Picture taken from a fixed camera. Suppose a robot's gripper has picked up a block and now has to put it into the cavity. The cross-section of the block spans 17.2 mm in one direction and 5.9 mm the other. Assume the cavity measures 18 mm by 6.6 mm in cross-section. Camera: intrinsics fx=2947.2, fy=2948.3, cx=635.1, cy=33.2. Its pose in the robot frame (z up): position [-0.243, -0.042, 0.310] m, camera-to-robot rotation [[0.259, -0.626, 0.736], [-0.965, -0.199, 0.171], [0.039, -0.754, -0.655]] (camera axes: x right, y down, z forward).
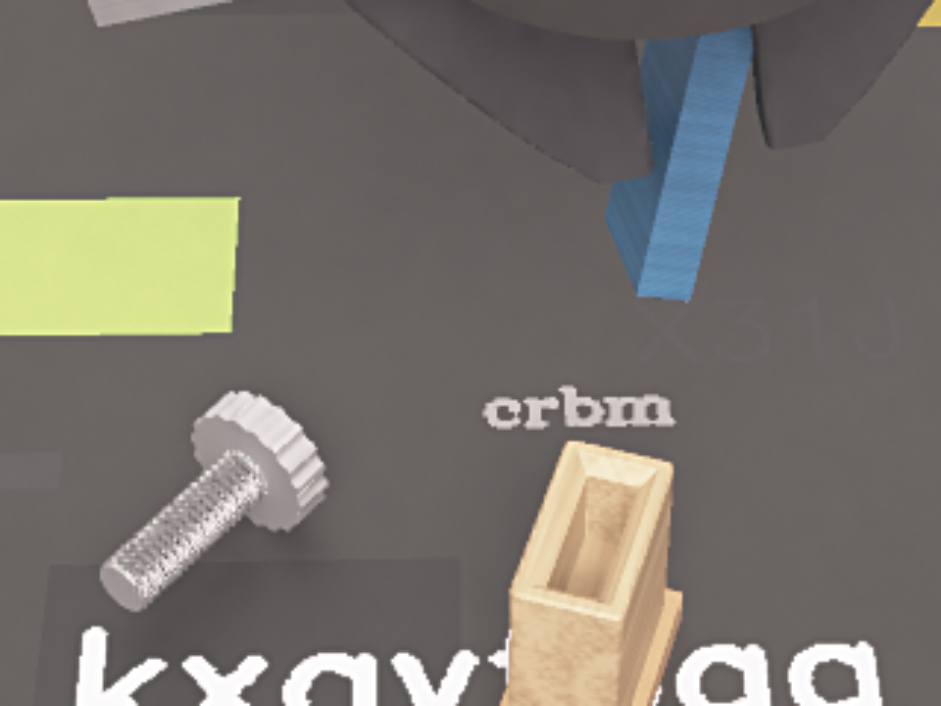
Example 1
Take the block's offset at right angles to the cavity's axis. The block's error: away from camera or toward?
Toward the camera.

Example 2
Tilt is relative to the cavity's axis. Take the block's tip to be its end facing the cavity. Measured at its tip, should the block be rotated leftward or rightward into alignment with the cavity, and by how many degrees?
Rightward, 9°

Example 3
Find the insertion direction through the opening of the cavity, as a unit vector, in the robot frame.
[0.00, 0.00, -1.00]

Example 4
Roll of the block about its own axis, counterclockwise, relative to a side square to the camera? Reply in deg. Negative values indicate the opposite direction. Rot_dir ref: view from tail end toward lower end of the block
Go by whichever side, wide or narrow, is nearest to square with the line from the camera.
18

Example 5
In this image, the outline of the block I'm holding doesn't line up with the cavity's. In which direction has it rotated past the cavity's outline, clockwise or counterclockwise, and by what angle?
Counterclockwise, 25°.

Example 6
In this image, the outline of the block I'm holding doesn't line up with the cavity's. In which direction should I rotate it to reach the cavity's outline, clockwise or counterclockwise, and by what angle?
Clockwise, 25°.

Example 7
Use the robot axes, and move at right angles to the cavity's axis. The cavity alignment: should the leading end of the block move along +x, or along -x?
+x

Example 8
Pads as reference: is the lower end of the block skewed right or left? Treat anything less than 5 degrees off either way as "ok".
Left

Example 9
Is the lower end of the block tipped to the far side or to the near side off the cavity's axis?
Near side

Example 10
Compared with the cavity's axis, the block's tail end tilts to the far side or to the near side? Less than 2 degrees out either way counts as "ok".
Far side

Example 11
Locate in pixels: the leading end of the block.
(645, 260)

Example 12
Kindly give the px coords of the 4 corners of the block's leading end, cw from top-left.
(603, 220), (654, 225), (689, 302), (636, 297)

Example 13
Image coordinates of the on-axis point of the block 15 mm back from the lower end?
(676, 135)

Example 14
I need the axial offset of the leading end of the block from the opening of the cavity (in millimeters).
52.4 mm

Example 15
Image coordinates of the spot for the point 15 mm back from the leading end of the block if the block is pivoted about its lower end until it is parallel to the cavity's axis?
(651, 158)

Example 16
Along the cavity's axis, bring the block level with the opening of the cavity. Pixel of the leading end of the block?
(627, 571)
